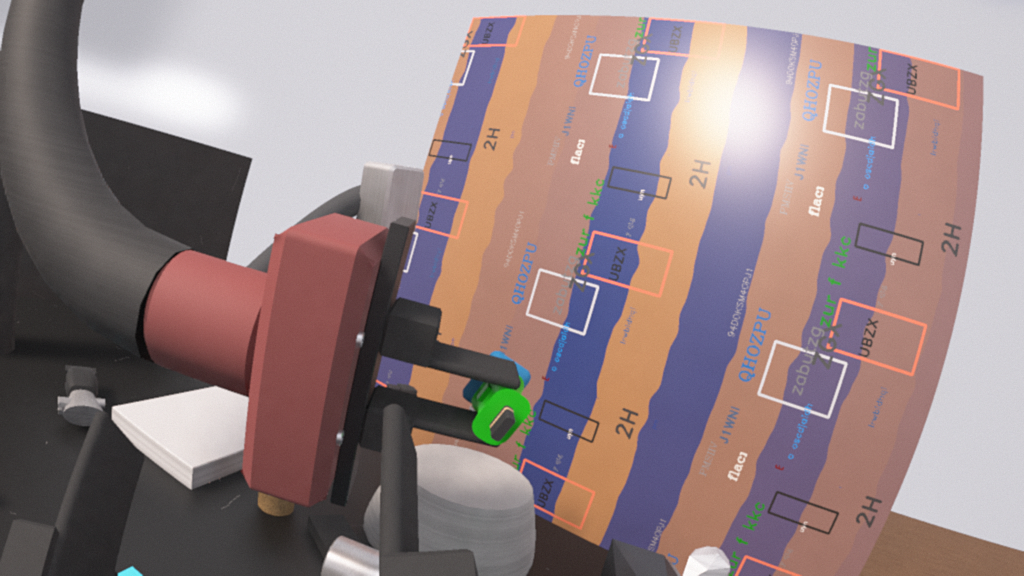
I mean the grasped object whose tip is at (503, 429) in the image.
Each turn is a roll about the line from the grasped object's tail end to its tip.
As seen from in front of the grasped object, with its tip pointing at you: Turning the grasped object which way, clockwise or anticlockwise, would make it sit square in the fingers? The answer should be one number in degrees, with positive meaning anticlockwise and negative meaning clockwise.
20
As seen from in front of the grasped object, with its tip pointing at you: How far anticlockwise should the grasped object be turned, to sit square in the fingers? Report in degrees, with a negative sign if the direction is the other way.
20
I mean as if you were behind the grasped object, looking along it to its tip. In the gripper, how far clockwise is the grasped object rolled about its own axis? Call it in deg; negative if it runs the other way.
-20
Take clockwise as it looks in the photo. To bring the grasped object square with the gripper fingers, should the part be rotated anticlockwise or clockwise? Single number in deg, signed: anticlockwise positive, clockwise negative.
20
